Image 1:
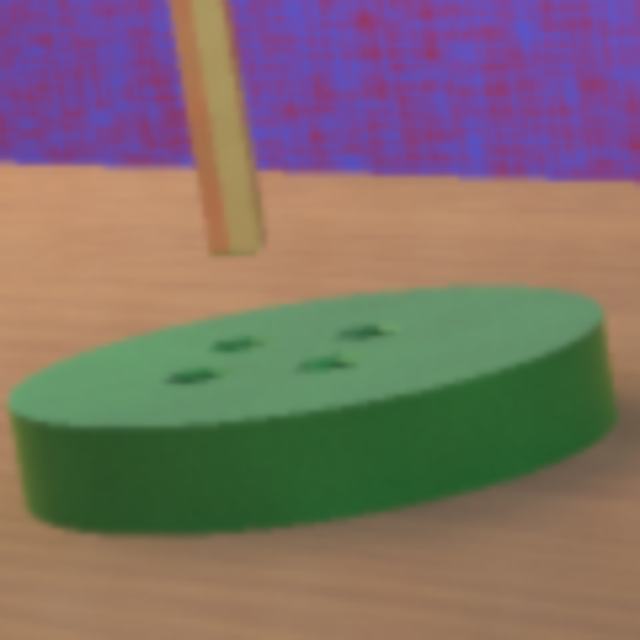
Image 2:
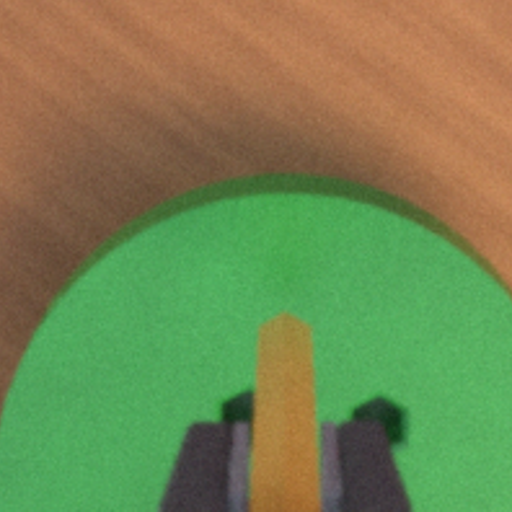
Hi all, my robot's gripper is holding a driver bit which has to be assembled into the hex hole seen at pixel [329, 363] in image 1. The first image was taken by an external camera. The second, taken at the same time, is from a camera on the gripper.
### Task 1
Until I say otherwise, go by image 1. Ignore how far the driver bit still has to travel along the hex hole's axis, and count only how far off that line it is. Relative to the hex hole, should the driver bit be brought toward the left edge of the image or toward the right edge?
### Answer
It should be brought toward the right edge.
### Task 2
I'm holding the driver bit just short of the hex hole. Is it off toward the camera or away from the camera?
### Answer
It's off toward the camera.
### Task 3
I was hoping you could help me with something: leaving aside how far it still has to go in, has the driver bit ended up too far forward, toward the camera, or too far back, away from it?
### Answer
forward
